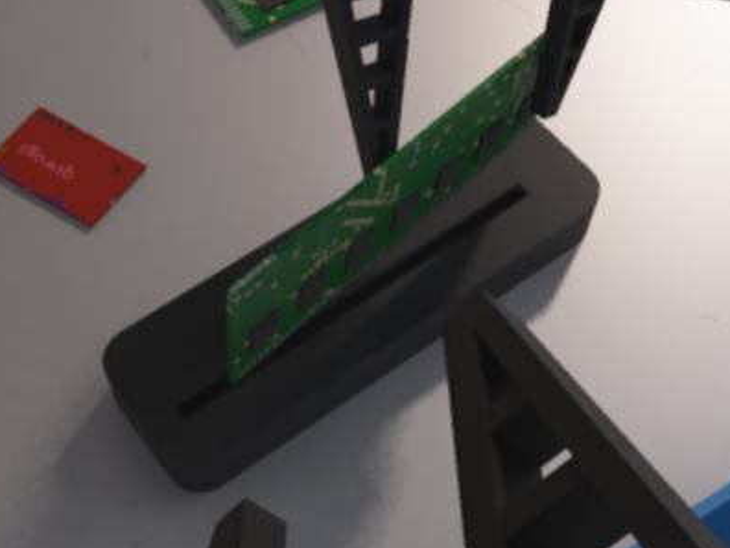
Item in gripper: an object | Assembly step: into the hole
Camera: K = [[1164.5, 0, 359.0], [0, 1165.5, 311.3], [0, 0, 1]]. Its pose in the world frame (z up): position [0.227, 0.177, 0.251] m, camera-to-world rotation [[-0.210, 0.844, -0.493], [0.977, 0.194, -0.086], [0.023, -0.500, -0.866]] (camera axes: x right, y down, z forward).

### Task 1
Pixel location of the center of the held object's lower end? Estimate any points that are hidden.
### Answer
x=391, y=244

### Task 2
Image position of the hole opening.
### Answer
x=361, y=293

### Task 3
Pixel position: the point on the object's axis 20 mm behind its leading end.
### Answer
x=402, y=195

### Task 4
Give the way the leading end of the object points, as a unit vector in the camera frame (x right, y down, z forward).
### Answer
[-0.09, 0.46, 0.88]

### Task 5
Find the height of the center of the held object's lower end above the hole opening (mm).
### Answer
13.7

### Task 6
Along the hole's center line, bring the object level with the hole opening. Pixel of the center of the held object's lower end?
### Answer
x=388, y=275

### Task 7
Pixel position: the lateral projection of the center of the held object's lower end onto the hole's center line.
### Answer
x=363, y=262

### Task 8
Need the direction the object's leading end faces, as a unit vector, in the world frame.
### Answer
[-0.02, -0.08, -1.00]

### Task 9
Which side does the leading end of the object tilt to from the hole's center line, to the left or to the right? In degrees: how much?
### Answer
4 deg left

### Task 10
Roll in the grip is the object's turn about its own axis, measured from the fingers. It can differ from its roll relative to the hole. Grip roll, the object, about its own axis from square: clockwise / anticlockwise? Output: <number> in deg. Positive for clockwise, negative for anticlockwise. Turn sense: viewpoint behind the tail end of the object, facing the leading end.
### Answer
-11

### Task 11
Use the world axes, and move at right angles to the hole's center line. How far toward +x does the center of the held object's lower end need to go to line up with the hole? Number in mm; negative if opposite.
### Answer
6.2

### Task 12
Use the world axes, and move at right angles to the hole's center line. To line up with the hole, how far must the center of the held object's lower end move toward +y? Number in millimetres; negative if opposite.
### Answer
-5.3

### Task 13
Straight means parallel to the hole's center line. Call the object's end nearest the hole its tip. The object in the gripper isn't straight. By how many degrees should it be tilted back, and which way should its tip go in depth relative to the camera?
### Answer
2°, tip toward the camera

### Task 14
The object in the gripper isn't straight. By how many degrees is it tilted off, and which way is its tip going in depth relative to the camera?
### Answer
2°, tip away from the camera

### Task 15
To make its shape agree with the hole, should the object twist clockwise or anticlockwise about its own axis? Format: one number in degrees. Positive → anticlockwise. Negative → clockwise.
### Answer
-9

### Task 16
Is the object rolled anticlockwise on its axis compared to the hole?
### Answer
Yes

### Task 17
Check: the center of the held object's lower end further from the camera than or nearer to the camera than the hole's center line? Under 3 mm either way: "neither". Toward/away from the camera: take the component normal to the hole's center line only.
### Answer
Further

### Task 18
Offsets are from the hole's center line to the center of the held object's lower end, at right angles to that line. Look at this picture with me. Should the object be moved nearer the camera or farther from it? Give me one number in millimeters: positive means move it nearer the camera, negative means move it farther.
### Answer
+5.4 mm
